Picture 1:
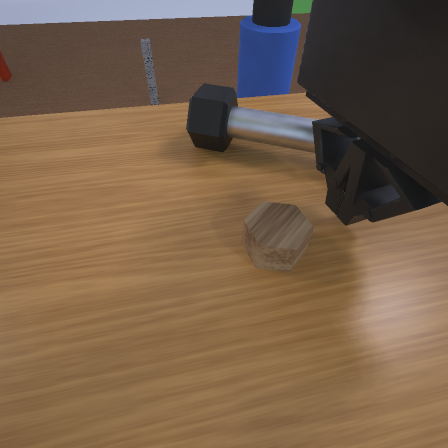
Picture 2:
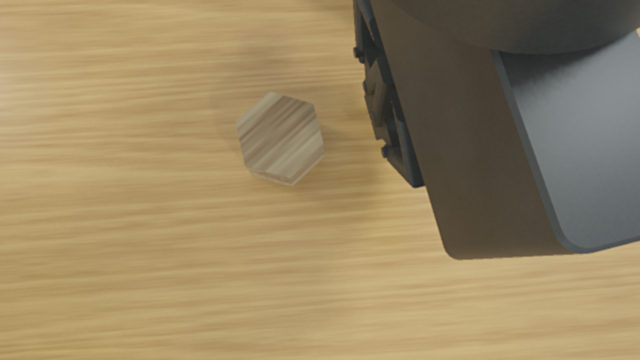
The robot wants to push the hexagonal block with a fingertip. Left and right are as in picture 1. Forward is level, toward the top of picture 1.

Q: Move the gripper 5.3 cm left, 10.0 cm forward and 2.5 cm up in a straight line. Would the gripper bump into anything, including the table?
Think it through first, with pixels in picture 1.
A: Path of the gripper's tip: (350, 209) to (256, 95)
Height above the table: 1.4 cm to 3.9 cm
After 5.6 cm, a finger hits the dumbbell at (304, 136).
Answer: Yes
